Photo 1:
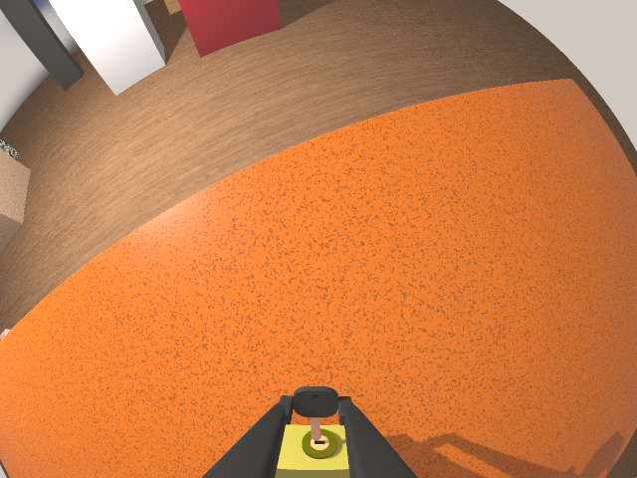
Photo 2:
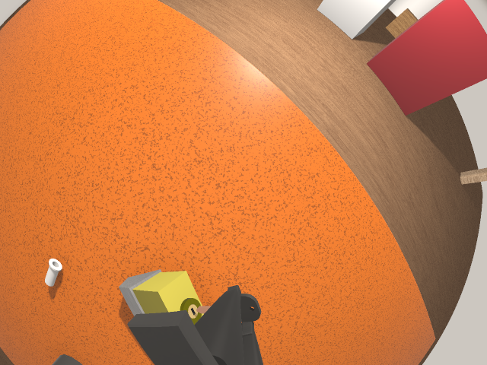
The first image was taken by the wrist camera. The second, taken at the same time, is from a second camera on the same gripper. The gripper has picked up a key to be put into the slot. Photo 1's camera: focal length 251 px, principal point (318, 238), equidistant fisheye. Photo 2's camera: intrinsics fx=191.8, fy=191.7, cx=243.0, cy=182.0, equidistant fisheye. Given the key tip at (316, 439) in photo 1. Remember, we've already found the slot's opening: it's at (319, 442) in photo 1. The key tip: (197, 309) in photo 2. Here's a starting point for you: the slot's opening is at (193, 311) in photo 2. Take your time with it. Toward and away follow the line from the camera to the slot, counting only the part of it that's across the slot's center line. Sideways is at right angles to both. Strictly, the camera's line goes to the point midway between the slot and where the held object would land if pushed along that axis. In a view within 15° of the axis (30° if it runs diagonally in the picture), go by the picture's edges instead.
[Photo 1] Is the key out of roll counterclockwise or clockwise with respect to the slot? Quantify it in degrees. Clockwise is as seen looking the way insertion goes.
Hard to tell from this view: probably between 25 degrees clockwise and 6 degrees counterclockwise. A closer look or another angle would help.

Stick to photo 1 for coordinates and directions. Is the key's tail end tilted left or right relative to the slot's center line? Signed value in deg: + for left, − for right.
0

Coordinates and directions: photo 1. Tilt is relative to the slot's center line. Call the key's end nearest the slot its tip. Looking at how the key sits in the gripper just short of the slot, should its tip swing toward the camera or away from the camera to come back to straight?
Its tip should swing 3° away from the camera.

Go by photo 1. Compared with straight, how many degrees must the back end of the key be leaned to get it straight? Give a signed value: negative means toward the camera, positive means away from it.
-3°

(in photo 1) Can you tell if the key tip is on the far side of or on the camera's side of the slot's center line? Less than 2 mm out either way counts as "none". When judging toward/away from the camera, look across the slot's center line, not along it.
none

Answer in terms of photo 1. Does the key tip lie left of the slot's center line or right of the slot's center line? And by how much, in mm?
Left, 2 mm

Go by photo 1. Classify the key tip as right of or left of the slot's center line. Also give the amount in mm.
Left, 2 mm
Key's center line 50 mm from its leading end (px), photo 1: (315, 390)
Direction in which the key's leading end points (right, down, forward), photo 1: [0.00, 0.98, 0.22]
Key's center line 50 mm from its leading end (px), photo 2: (256, 307)
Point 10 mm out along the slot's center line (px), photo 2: (202, 312)
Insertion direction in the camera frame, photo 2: [-0.89, 0.31, 0.33]
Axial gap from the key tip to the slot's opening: 6 mm
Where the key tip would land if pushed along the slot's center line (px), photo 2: (192, 309)
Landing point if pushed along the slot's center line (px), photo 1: (316, 442)
